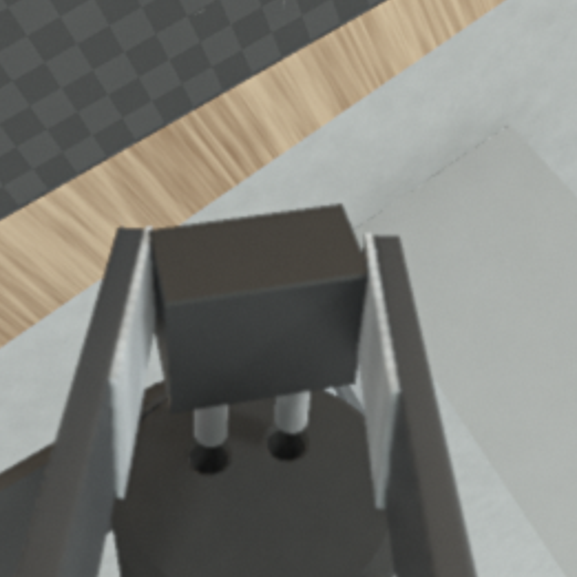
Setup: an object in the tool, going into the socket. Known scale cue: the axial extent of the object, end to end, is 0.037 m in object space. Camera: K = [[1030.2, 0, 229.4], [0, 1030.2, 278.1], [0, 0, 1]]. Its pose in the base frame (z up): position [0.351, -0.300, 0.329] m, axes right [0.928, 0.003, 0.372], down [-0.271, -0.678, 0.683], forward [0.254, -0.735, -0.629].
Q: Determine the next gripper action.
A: It's lined up and straight, so slide it straight in.

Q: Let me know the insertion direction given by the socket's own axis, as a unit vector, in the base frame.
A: [-0.01, -1.00, 0.01]

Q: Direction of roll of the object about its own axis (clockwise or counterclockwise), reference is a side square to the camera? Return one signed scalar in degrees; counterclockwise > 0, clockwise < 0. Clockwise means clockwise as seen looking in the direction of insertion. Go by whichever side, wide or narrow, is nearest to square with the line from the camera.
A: 14.3

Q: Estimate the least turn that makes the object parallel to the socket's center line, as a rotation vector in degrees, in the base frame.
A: [0, 0, 0]

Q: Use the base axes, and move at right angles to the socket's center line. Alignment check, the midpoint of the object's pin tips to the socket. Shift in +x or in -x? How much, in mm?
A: 0 mm

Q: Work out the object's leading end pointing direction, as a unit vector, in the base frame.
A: [-0.01, -1.00, 0.01]

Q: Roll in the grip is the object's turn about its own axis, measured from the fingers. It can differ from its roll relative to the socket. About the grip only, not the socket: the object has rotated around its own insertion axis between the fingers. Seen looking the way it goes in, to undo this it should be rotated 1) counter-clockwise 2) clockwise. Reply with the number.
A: 2

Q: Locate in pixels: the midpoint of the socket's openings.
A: (247, 448)

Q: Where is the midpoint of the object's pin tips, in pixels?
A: (251, 426)

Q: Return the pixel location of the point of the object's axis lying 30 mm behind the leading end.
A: (256, 287)

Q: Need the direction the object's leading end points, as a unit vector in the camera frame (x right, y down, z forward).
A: [-0.01, 0.69, 0.73]

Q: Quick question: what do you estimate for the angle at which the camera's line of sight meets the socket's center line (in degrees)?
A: 34.0°

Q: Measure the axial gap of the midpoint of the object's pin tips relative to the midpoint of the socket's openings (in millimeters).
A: 6 mm
